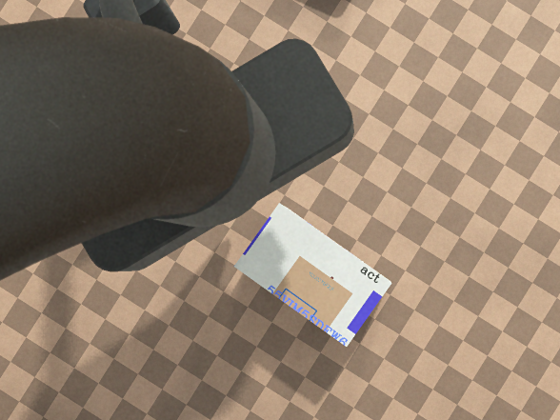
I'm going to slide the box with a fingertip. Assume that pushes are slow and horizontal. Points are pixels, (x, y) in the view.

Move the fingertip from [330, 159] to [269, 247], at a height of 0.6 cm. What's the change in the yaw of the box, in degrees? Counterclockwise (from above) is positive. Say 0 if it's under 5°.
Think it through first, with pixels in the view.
In the view, it goes mostly down.
The center of mass is at [315, 274].
The push's line passes left of the center of mass.
Pushing down, left of the center of mass, turns it counterclockwise.
Answer: 38
